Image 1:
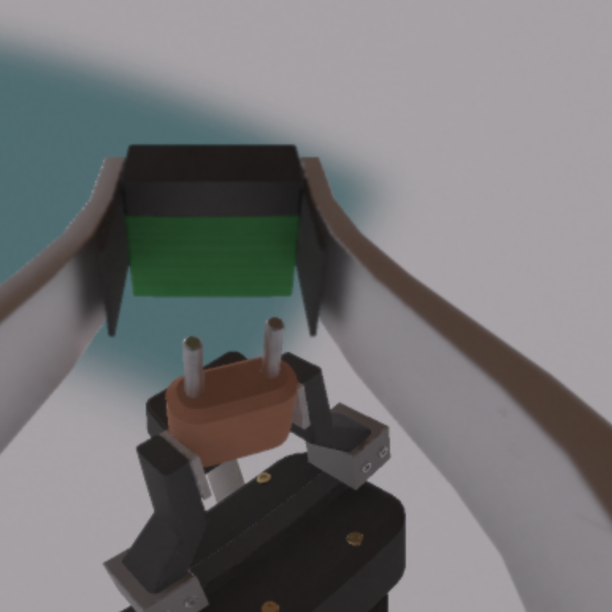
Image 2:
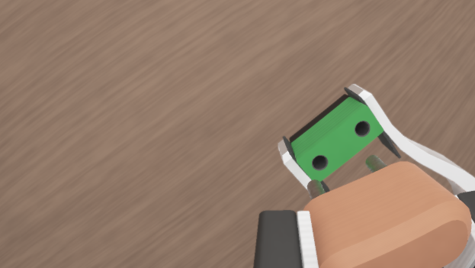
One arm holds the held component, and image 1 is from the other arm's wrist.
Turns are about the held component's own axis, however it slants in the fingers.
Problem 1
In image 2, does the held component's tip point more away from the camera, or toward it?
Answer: Away

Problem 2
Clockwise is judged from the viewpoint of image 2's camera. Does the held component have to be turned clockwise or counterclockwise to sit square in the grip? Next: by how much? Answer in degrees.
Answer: Clockwise, 22°
